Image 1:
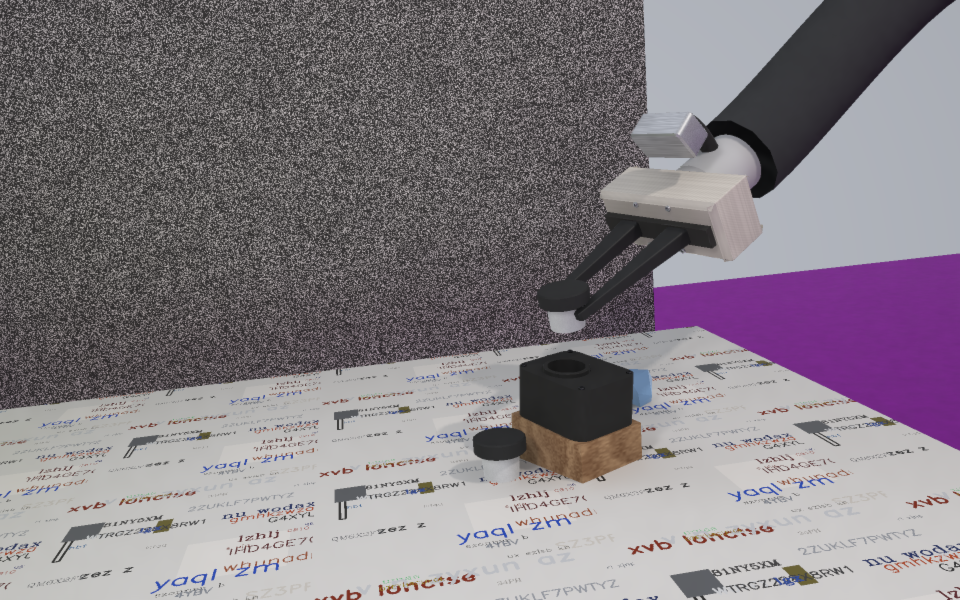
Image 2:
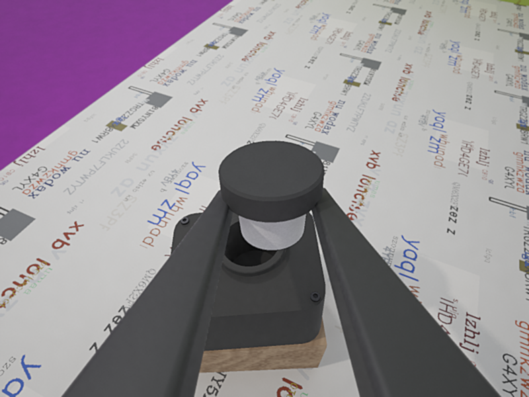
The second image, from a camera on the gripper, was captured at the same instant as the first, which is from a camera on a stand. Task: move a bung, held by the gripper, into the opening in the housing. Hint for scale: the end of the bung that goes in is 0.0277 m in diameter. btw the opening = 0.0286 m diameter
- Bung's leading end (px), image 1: (568,326)
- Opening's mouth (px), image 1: (566,365)
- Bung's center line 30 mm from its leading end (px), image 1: (562,288)
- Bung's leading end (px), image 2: (272,227)
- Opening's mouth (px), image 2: (250,241)
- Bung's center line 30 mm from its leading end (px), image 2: (271,166)
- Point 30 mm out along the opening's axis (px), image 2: (244,200)
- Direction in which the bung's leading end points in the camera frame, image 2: [0.03, 0.78, 0.62]
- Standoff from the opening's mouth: 25.7 mm
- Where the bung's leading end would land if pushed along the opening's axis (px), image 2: (274,260)
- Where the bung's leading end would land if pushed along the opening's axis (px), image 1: (567,358)
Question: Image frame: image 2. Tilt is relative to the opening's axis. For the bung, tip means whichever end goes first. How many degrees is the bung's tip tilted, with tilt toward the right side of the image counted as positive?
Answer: -2.2°
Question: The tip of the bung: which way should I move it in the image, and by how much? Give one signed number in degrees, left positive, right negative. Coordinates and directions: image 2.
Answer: -2.2°
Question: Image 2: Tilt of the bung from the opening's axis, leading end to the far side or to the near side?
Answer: Near side
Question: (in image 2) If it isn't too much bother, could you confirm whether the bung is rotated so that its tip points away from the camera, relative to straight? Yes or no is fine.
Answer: No
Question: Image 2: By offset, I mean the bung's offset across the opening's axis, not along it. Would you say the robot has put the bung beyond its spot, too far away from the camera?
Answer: No
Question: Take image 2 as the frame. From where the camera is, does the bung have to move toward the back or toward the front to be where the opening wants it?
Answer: back
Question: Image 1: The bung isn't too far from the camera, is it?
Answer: Yes, it is.
